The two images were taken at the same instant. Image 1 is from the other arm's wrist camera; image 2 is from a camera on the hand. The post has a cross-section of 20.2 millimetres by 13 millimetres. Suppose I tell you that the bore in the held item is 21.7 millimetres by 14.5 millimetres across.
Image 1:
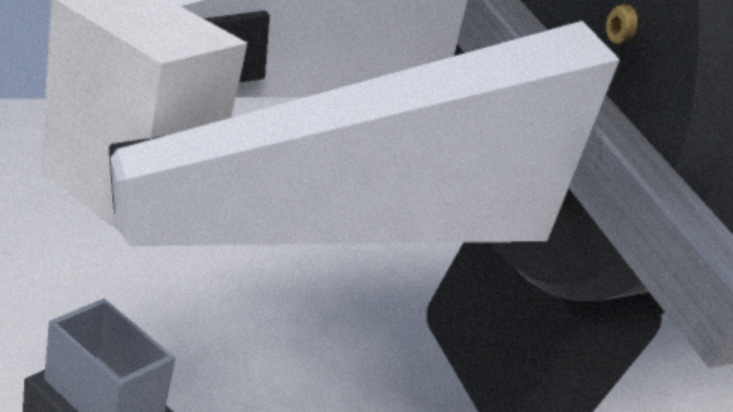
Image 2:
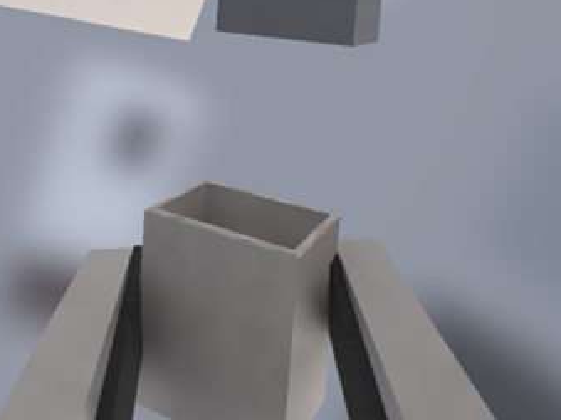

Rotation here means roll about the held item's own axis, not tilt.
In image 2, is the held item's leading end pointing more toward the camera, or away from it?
Toward

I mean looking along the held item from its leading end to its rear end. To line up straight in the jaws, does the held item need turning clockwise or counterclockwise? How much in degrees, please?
Counterclockwise, 29 degrees
